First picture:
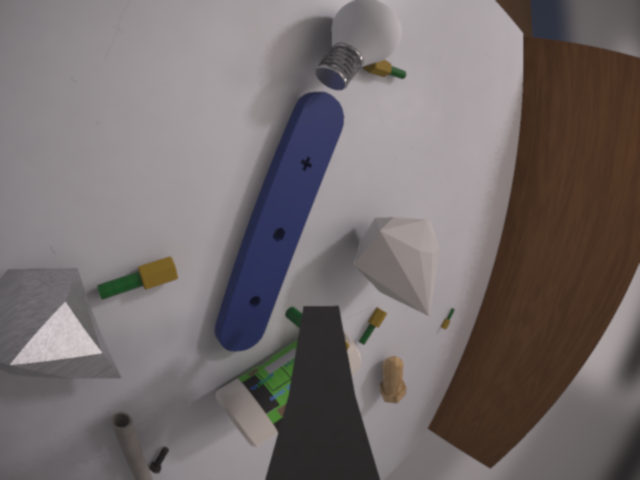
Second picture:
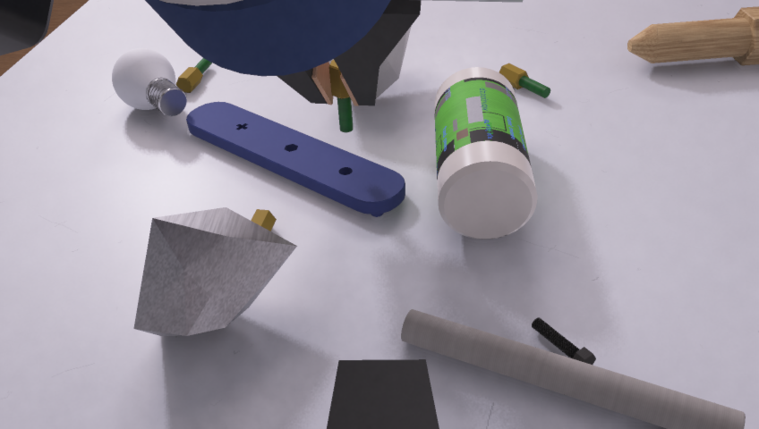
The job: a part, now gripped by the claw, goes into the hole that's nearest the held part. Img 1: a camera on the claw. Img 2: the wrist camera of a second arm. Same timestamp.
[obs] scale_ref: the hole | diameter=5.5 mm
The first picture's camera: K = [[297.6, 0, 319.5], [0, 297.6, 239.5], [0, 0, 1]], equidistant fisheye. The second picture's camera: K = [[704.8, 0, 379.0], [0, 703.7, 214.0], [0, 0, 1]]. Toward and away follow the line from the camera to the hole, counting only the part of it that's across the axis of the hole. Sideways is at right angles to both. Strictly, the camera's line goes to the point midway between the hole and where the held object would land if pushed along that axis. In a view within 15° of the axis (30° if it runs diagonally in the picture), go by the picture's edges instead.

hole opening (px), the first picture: (255, 301)
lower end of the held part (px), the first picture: (290, 312)
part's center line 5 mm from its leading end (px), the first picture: (298, 318)
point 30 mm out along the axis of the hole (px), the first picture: (298, 341)
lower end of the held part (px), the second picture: (346, 129)
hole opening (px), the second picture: (345, 171)
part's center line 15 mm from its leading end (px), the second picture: (343, 95)
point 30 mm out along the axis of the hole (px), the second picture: (339, 105)
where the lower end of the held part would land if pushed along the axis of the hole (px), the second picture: (349, 160)
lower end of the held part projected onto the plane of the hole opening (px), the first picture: (269, 295)
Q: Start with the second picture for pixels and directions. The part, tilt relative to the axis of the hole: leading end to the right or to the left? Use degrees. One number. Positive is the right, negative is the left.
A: 0
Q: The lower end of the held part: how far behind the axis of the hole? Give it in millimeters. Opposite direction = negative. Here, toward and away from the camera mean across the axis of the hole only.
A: 7.2
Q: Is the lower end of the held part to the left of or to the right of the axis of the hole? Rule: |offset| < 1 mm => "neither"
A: right
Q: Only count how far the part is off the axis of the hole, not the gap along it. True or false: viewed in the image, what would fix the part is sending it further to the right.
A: False
